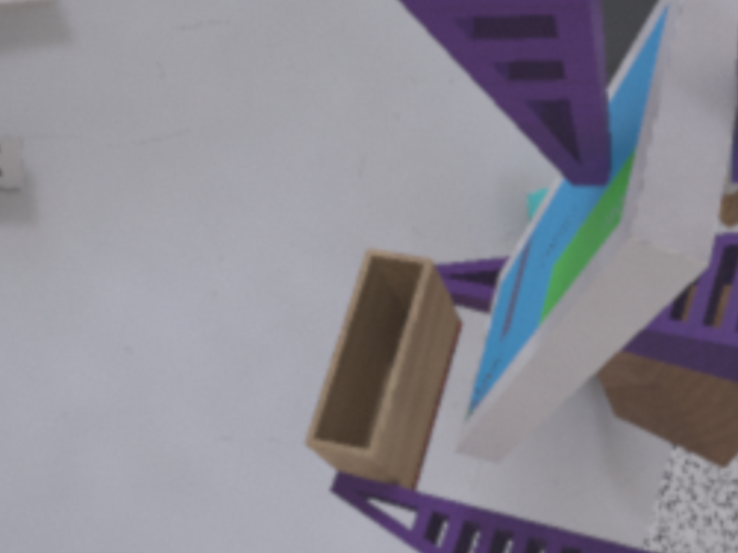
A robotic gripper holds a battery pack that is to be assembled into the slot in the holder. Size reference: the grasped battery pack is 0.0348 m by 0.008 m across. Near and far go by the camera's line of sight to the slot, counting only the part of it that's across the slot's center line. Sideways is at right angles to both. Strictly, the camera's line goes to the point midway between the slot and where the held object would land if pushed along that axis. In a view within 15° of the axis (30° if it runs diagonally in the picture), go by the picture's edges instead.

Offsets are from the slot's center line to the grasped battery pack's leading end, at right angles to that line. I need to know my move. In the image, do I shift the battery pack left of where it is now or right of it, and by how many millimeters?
Left of it, 18.3 mm
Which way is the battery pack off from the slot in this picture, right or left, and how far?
Right, 18.3 mm
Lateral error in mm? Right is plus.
18.3 mm
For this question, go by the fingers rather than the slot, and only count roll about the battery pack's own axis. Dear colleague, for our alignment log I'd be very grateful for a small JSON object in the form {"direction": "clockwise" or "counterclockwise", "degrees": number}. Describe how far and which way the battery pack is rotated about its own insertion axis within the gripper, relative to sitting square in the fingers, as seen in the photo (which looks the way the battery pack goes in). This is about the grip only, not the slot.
{"direction": "clockwise", "degrees": 11.4}
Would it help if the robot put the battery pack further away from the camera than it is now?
Yes
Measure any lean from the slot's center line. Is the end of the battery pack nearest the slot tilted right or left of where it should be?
left
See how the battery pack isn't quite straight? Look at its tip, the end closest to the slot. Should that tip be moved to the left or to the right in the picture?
Right
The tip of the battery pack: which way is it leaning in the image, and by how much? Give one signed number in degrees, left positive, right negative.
16.2°
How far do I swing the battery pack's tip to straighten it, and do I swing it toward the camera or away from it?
13.9°, toward the camera
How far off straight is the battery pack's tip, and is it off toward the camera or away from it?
13.9°, away from the camera
